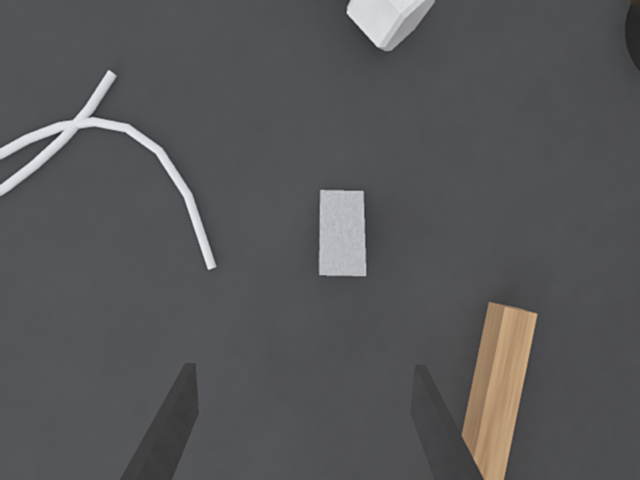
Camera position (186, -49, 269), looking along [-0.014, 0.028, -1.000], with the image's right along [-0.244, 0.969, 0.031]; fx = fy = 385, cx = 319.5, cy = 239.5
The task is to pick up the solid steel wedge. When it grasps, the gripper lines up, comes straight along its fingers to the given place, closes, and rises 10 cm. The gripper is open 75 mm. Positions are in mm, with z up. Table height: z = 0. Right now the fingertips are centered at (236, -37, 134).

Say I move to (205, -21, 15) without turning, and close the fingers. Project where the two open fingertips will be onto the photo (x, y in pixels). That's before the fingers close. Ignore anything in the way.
(285, 279) and (398, 280)

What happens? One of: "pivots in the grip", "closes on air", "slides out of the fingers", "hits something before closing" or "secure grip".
secure grip

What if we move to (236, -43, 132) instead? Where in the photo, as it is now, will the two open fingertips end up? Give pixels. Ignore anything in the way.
(181, 380) and (393, 381)

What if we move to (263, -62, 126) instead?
(119, 434) and (324, 434)

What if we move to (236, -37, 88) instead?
(226, 349) and (385, 351)

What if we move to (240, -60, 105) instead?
(161, 357) and (339, 358)
